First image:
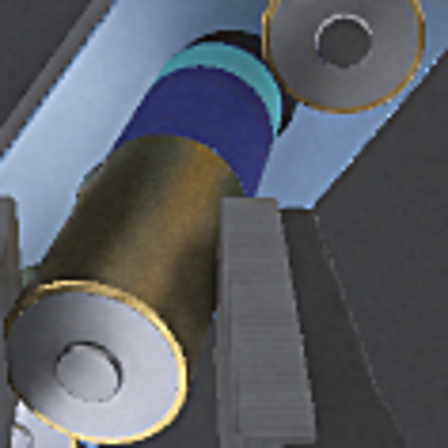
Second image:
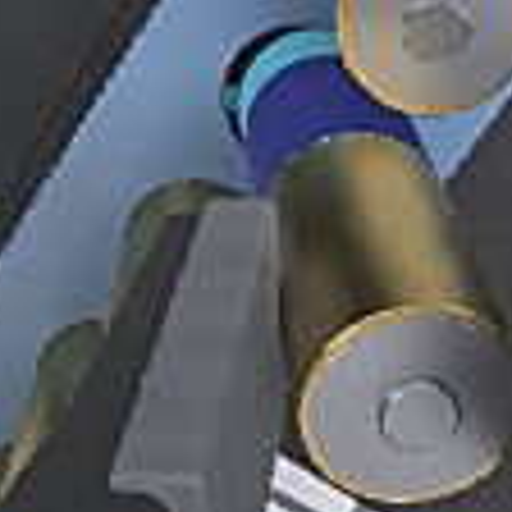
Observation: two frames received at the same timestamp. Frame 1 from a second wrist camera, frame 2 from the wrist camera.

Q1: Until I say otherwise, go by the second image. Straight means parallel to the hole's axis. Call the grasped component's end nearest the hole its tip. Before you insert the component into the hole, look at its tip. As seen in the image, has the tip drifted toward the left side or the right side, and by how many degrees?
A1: The left side, 7 degrees
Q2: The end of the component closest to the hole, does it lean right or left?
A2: It leans left.
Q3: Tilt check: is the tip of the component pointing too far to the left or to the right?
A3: left
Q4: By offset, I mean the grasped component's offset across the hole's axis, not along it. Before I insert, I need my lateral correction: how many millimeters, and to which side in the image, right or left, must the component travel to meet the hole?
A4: 2 mm, left
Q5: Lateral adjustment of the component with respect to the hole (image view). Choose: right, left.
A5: Left
